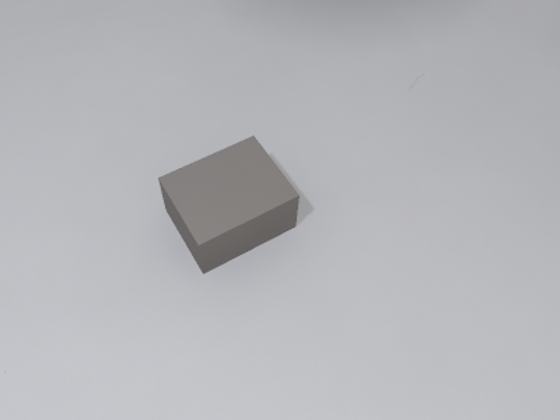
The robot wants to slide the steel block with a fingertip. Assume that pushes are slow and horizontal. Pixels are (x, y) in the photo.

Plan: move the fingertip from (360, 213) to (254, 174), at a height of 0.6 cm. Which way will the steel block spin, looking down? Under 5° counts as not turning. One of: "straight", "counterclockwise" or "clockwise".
counterclockwise
